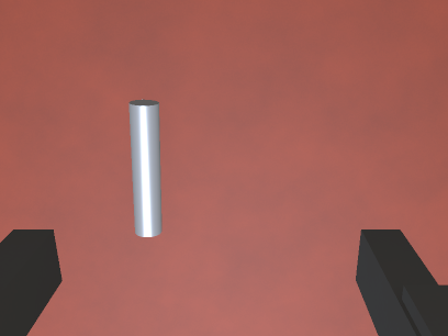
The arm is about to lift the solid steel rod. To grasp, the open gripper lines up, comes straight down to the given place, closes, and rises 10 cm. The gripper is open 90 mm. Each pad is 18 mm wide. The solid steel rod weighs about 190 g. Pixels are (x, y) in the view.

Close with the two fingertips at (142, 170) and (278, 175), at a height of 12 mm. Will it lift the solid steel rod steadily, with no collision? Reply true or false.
false
